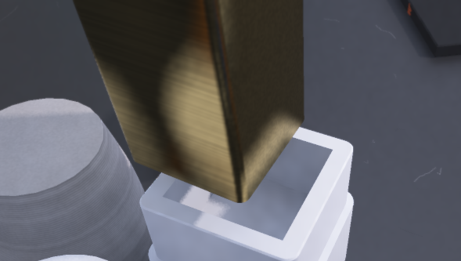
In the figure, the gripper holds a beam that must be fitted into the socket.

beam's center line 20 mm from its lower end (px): (208,67)

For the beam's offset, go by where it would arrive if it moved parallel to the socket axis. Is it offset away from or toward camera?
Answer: Away

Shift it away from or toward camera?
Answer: Toward

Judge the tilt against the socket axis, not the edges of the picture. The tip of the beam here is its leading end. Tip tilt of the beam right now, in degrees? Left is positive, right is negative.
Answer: -2°
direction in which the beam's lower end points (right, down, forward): [0.02, 0.63, 0.78]
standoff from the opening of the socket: 9.2 mm
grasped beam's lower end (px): (220,136)

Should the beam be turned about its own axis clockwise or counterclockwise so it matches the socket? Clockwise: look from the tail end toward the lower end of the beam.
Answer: counterclockwise

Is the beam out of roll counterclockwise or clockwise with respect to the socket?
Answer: clockwise

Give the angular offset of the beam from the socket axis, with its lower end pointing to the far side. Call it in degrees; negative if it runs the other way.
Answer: 2

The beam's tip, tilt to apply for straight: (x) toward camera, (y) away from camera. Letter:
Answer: x
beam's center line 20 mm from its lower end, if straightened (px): (211,64)
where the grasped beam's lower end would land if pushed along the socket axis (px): (224,164)
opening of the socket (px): (251,172)
